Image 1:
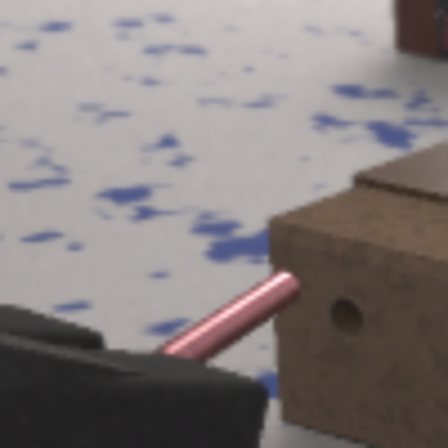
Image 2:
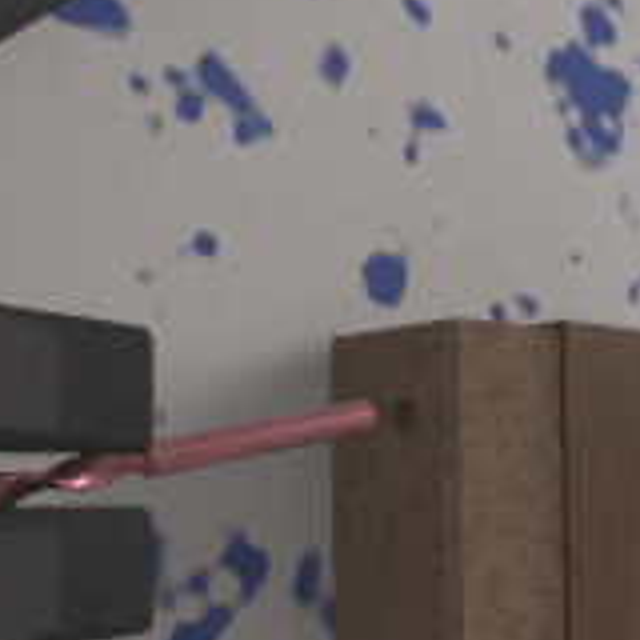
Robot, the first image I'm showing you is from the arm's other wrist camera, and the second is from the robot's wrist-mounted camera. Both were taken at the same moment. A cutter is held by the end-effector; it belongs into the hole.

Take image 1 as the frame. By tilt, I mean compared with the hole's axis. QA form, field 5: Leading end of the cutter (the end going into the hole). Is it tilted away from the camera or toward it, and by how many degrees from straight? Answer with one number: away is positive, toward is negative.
10°

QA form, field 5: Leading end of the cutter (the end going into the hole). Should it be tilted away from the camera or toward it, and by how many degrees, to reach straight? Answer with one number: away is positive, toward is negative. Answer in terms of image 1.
-10°

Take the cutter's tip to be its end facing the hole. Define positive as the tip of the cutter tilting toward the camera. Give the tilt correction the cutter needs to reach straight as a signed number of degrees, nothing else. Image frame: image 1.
10

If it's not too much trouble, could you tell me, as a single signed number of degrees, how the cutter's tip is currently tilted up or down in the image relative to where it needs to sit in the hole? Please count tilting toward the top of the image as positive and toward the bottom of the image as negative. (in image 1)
+6°

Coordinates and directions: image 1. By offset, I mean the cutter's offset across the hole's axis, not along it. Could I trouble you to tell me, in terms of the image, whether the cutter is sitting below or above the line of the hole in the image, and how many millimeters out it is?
Above, 5 mm

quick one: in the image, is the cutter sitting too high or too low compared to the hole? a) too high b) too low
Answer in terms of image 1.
a

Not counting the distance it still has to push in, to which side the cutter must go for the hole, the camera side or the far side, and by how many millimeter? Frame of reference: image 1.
To the far side, 3 mm.
